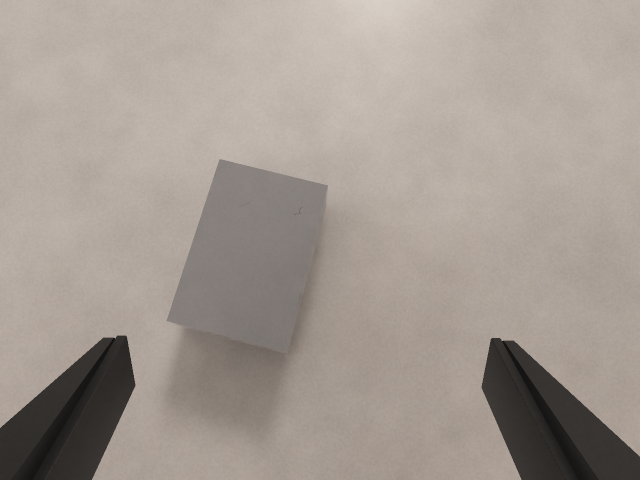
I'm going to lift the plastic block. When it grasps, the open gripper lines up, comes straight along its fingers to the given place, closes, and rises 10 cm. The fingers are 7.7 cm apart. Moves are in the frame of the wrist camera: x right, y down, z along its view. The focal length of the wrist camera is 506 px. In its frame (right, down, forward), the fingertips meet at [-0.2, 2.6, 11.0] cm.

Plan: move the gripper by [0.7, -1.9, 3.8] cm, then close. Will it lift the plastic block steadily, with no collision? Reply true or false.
false
